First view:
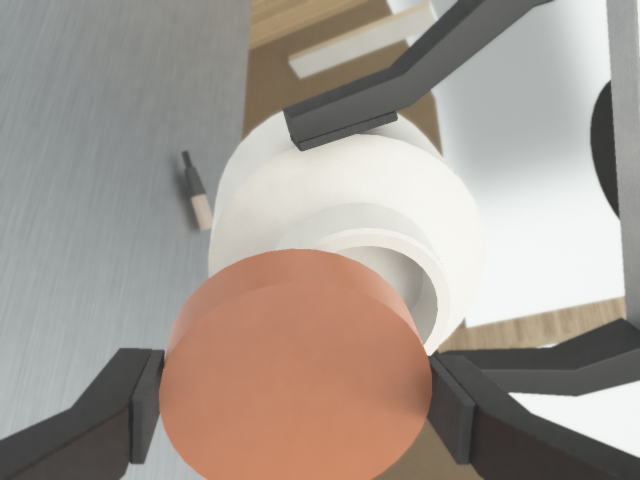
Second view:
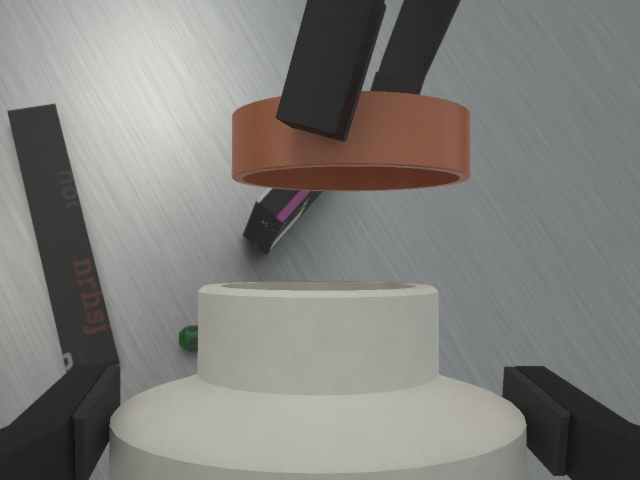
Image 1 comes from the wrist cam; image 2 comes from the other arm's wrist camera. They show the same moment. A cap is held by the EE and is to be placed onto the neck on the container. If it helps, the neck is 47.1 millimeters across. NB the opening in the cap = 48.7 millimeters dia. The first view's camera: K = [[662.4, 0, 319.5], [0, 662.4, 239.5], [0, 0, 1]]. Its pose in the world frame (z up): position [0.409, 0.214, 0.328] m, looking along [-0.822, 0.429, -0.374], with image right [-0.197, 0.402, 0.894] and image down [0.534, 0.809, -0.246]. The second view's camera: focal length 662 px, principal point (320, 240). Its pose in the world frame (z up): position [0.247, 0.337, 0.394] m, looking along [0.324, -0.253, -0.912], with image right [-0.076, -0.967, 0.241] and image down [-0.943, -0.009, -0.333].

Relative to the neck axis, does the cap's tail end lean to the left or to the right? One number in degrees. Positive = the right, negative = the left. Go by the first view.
0.3
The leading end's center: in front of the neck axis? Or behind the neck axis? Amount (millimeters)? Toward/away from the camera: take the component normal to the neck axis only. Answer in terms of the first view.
In front, 7 mm
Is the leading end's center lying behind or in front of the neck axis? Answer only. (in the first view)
In front
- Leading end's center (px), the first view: (293, 359)
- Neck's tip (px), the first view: (361, 315)
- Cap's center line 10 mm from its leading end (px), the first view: (296, 389)
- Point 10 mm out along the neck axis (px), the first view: (368, 337)
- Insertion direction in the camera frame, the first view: [-0.09, -0.43, 0.90]
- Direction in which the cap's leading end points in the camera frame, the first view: [-0.10, -0.43, 0.90]
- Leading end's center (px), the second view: (350, 180)
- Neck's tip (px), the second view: (318, 285)
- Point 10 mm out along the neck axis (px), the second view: (318, 235)
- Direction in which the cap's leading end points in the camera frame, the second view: [0.00, 1.00, -0.02]
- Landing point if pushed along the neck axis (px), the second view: (350, 282)
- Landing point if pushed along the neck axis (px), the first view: (288, 303)
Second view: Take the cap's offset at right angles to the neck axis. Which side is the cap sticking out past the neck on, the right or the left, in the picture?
right
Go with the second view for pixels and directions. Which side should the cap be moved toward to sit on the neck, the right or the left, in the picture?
left
